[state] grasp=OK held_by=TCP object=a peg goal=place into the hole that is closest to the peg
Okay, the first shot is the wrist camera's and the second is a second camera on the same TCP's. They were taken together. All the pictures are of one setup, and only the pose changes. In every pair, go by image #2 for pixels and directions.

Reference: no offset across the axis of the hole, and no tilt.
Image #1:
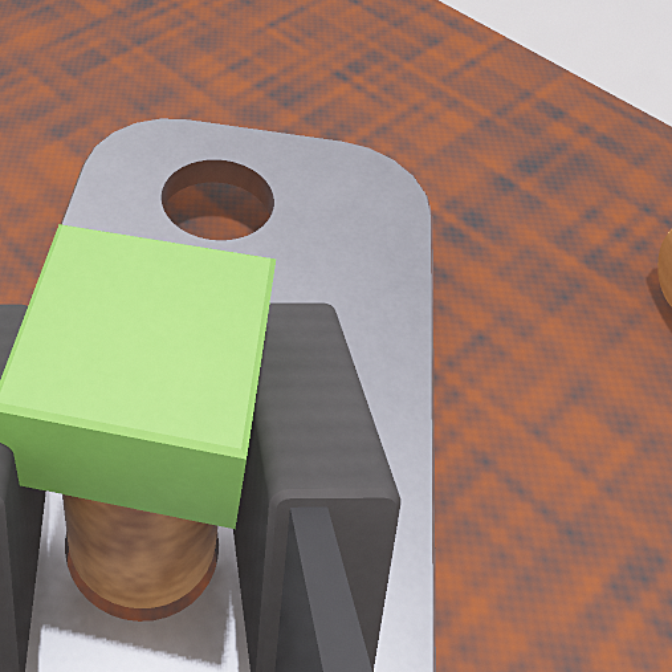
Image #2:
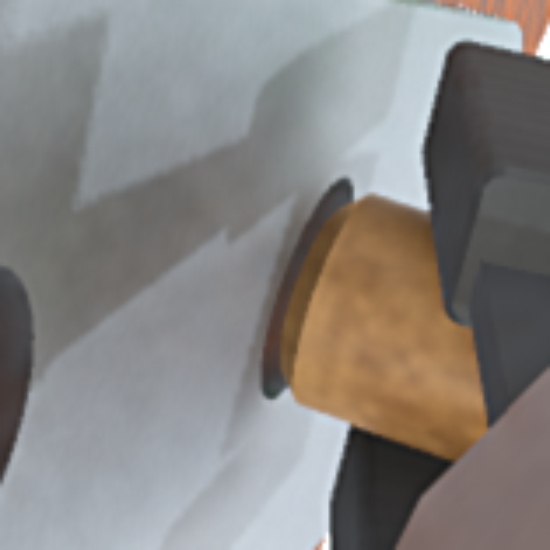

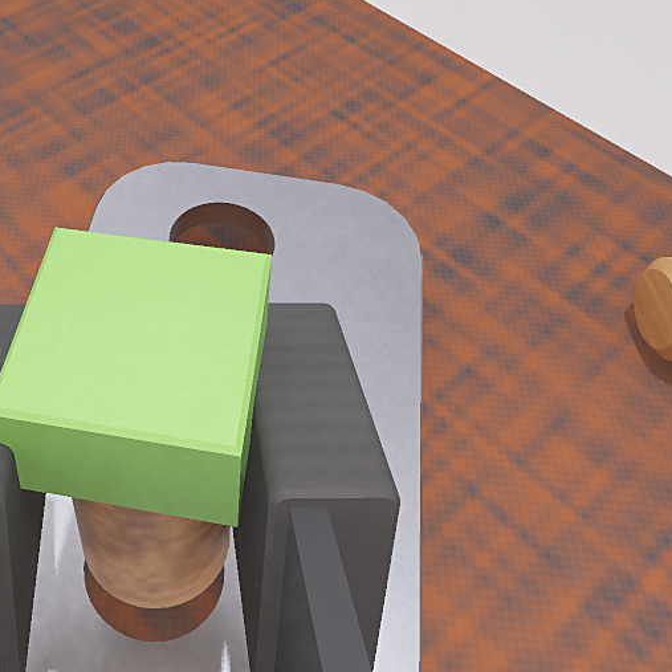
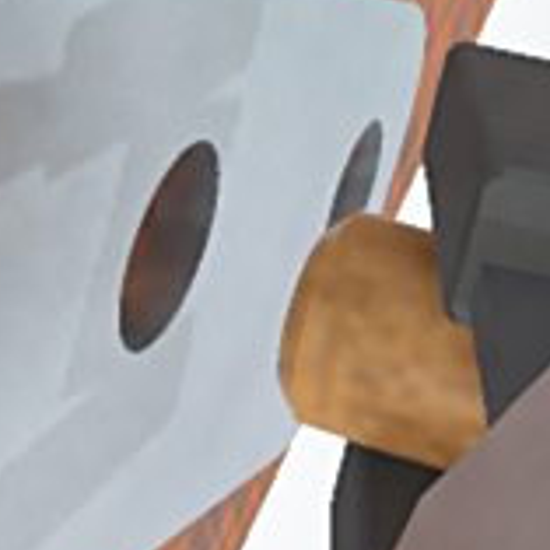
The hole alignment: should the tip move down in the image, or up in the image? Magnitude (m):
up, 0.0010 m

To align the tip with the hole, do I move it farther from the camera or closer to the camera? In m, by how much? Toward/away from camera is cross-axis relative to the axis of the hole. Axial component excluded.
farther, 0.0019 m

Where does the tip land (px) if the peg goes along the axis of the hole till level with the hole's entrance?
x=160, y=256

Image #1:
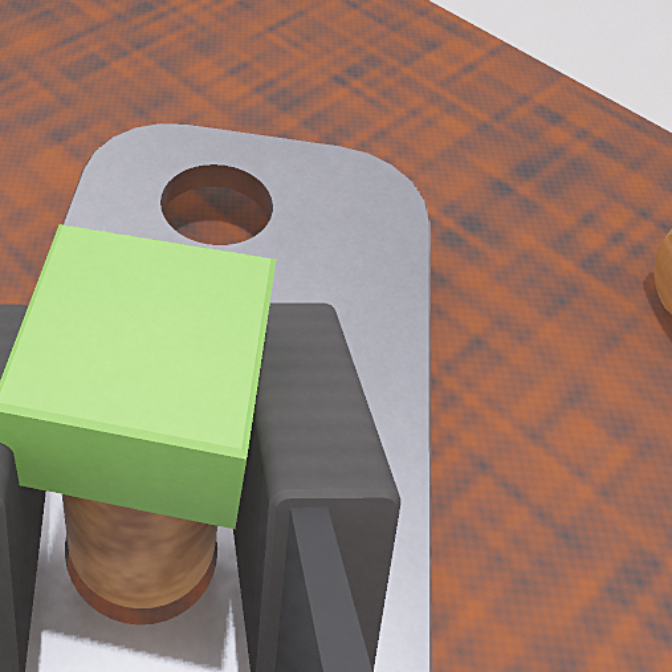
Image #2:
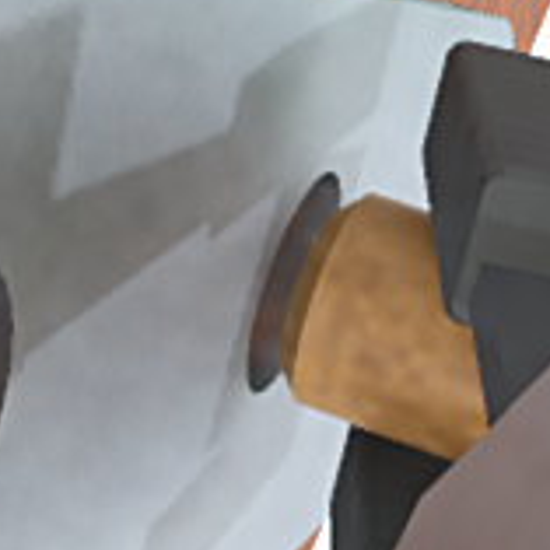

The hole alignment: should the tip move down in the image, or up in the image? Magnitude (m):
0.0000 m

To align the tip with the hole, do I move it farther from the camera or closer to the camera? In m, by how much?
0.0000 m

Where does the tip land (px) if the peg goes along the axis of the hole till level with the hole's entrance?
x=295, y=283
